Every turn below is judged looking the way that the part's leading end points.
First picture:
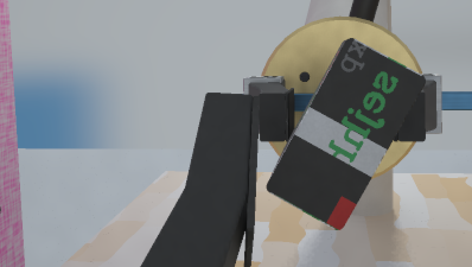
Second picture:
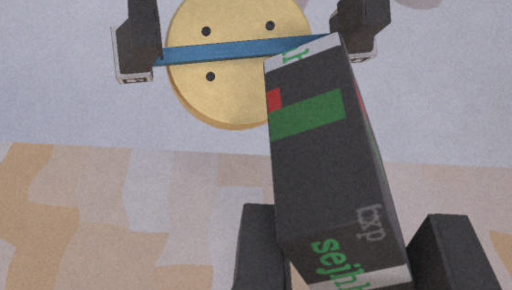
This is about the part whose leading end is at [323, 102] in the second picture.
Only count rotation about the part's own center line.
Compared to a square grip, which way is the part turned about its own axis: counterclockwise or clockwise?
Counterclockwise
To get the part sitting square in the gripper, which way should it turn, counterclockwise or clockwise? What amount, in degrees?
Clockwise, 30 degrees
